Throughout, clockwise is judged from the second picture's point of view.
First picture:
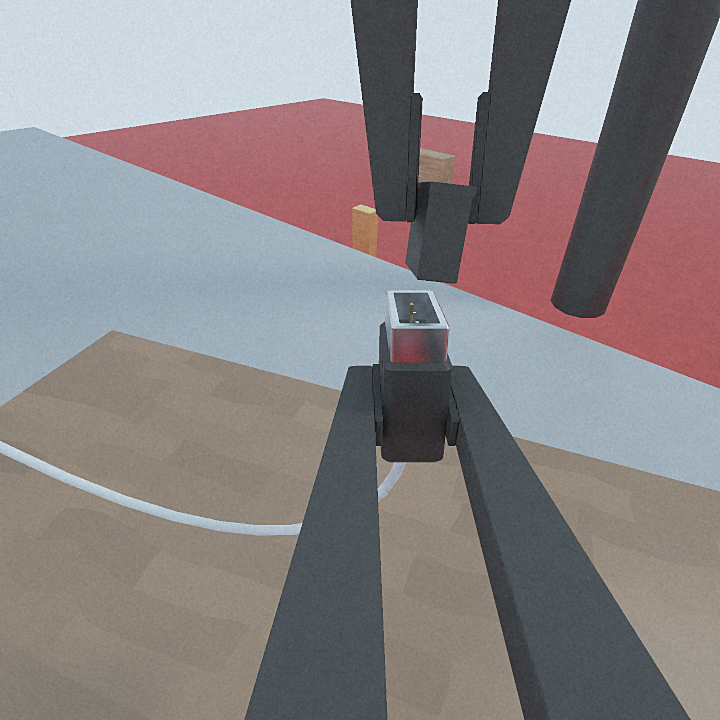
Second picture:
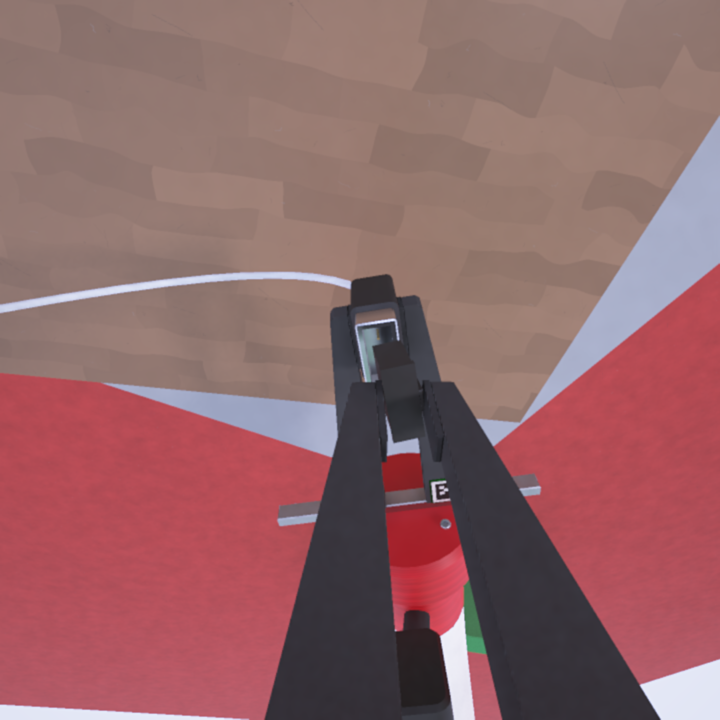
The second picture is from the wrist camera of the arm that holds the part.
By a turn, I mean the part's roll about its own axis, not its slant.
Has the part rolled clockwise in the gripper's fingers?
No
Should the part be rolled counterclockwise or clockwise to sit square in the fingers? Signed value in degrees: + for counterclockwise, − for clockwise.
-10
